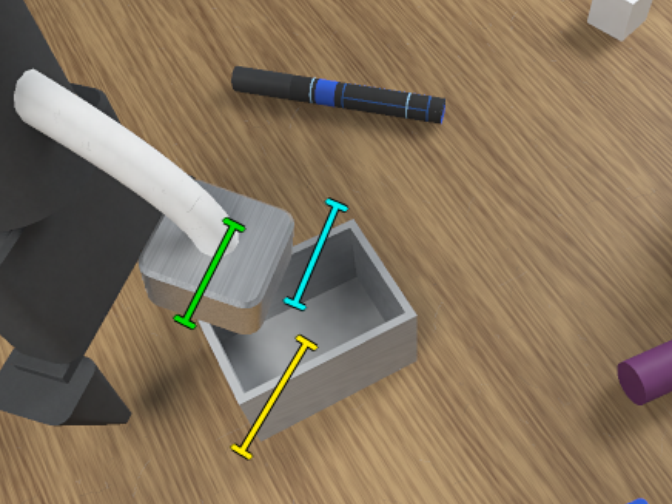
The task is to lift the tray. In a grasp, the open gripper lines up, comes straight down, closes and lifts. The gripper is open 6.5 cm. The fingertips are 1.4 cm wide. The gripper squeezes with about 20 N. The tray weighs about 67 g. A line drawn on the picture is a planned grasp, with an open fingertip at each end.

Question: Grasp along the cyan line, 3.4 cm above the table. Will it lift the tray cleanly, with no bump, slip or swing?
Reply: Yes
